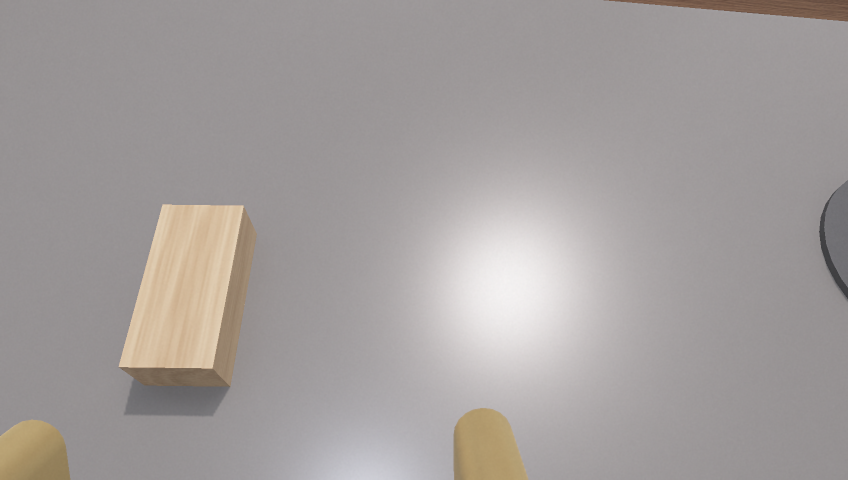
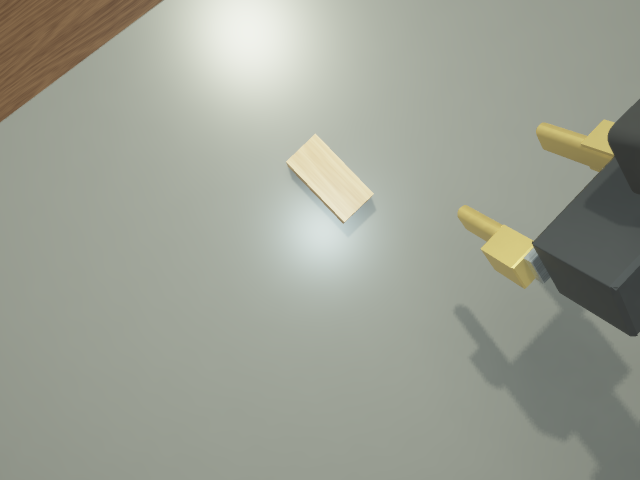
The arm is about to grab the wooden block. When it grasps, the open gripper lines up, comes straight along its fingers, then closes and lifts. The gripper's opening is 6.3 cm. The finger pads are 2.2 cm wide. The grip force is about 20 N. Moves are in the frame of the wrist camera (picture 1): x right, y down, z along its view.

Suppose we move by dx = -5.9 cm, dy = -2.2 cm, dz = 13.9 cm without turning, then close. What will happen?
It's held firmly, and lifts cleanly.

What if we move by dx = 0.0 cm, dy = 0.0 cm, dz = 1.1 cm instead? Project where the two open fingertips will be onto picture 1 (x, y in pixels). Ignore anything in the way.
[110, 452] and [450, 442]
